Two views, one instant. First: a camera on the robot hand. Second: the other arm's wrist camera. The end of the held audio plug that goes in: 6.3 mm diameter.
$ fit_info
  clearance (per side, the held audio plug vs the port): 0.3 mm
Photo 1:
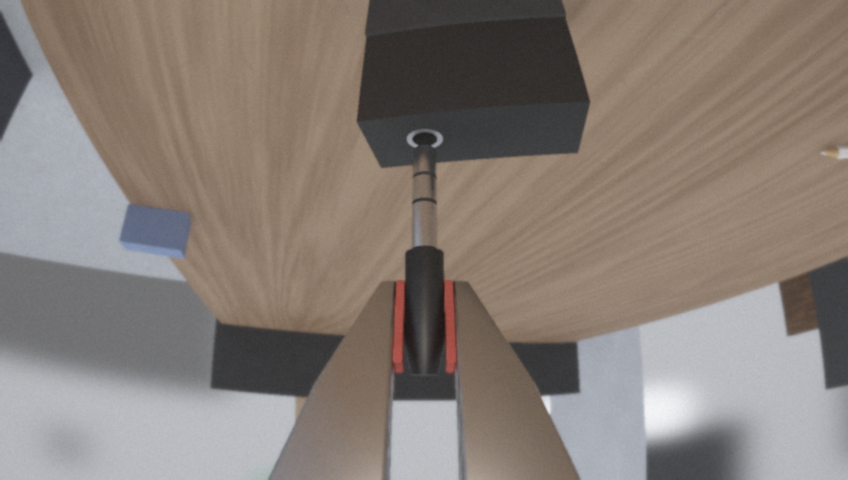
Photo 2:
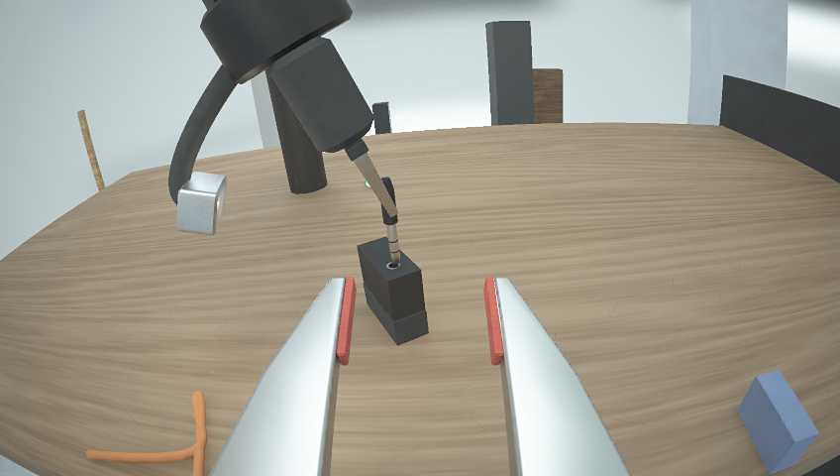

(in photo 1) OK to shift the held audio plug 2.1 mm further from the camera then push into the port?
No. That move goes the wrong way. Shift the held audio plug 2.1 mm nearer to the camera. Then slide it straight in.
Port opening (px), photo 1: [424, 139]
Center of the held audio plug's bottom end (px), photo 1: [424, 148]
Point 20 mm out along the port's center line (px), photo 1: [424, 206]
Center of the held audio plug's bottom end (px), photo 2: [396, 262]
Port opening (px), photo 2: [393, 265]
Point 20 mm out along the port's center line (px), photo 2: [389, 238]
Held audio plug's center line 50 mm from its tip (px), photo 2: [386, 192]
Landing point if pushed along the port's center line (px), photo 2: [396, 264]
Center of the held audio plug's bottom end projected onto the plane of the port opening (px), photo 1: [424, 143]
